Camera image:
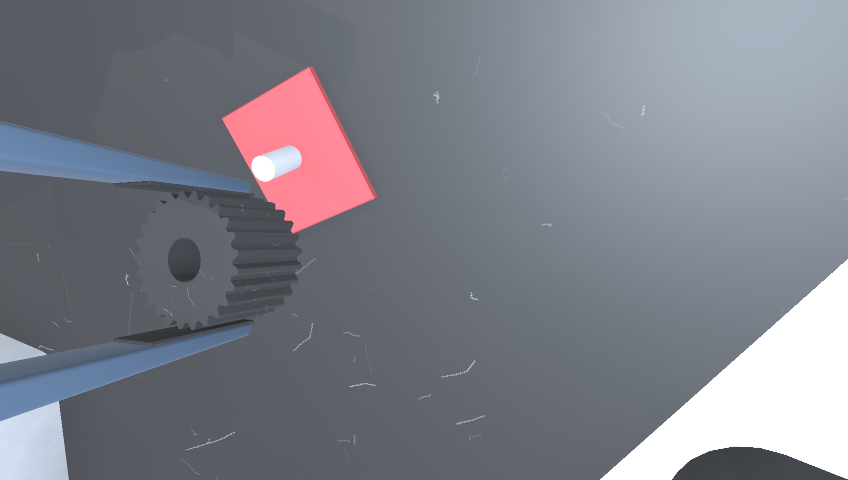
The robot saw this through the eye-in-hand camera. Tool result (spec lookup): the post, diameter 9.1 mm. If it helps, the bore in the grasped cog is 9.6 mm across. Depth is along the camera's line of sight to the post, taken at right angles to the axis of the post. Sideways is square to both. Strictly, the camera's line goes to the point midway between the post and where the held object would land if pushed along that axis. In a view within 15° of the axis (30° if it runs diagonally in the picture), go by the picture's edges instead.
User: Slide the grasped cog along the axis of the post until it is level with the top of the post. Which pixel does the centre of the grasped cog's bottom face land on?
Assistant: [333, 202]
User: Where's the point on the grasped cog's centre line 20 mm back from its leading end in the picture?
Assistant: [187, 259]
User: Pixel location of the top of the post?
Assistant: [260, 169]
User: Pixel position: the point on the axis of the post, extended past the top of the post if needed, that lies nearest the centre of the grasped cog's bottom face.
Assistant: [157, 211]
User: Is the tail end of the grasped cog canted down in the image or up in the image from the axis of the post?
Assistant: up
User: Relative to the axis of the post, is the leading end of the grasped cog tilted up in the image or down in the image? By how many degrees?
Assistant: down, 22°
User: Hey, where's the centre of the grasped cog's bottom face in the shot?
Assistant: [253, 256]
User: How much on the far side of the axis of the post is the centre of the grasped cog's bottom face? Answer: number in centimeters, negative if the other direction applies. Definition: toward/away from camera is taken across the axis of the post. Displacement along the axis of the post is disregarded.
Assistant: -1.93
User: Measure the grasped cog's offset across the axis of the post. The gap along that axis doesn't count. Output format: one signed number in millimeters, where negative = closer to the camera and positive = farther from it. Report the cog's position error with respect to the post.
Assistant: -19.3
